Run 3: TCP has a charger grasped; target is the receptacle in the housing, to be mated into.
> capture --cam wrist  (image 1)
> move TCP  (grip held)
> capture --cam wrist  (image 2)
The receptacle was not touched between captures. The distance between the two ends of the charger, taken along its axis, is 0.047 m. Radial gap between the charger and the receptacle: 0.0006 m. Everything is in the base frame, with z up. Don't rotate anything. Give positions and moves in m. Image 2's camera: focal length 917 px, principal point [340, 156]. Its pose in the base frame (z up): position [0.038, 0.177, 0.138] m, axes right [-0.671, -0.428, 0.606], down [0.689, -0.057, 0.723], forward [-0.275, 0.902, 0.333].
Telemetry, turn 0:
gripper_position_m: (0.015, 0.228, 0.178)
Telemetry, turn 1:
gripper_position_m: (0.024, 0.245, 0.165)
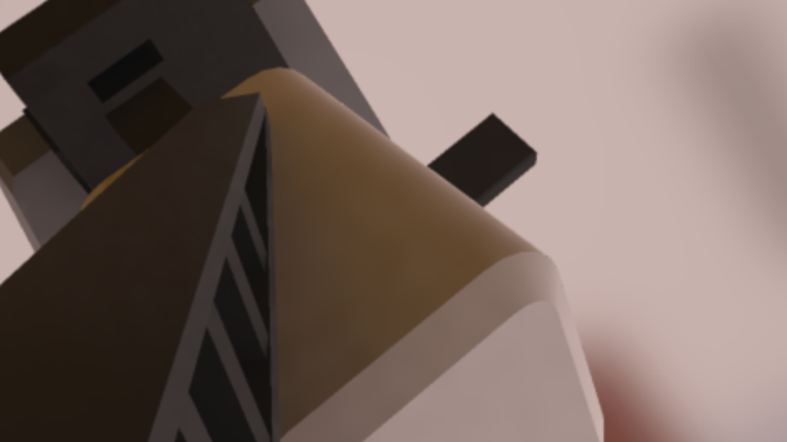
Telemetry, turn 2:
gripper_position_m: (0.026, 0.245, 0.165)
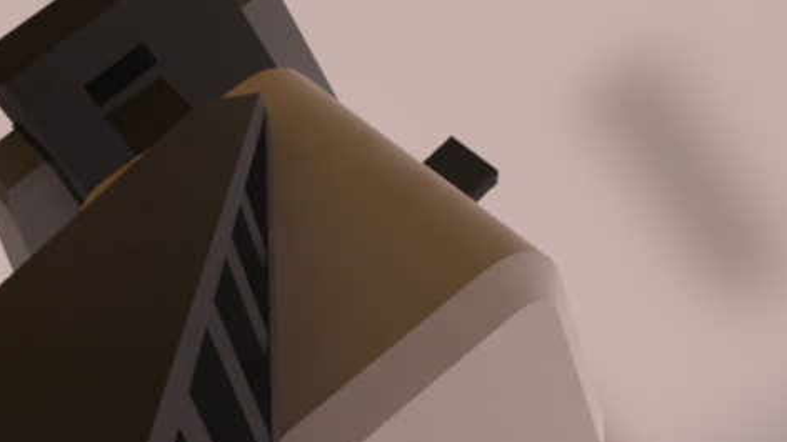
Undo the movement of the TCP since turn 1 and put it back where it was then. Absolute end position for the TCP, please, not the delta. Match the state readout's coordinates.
(0.024, 0.245, 0.165)
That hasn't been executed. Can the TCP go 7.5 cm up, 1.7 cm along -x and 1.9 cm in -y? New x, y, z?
(0.009, 0.226, 0.240)
